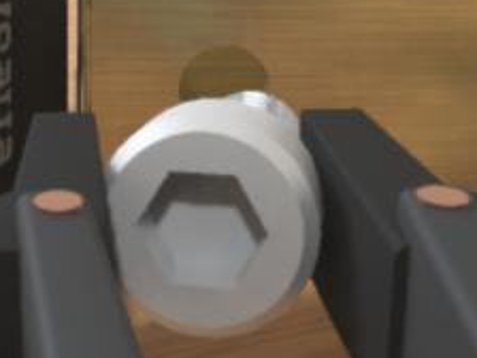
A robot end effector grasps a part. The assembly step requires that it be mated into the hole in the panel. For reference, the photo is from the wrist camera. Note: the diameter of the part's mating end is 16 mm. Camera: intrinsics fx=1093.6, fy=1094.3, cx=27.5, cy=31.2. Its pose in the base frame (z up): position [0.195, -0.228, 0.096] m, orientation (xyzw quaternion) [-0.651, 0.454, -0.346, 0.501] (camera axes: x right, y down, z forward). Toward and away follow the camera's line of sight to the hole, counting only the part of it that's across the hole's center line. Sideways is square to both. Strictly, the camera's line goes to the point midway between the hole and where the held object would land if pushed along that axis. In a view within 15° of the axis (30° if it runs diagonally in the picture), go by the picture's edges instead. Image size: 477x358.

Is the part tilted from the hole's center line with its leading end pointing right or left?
right
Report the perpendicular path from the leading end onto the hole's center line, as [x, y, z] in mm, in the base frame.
[0.0, -0.1, -1.0]
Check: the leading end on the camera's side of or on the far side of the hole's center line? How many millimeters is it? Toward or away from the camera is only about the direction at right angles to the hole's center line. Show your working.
Leading end at (252, 138), hole at (224, 89)
Gap along the axis ≈ 28.6 mm
Pushed straight in, it lands at (224, 84)
Its miss has a component of 4.5 px towards the camera
Scale that way ≈ 5.11 px/mm
Offset = 4.5 / 5.11 = 0.9 mm
Final answer: camera's side, 0.9 mm
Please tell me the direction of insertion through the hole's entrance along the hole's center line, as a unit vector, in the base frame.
[0.94, 0.34, 0.00]
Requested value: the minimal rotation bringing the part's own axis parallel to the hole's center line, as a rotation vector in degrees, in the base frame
[3, -10, 16]
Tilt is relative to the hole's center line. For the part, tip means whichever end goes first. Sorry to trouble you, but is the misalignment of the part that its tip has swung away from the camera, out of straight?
Yes
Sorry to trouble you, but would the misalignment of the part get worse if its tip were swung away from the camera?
Yes
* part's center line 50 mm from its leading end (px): (212, 209)
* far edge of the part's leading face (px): (271, 180)
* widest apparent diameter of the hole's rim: 92 px
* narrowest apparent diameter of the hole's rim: 85 px
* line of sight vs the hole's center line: 20°
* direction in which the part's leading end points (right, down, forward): [0.29, -0.07, 0.95]
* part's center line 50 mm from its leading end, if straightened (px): (331, 291)
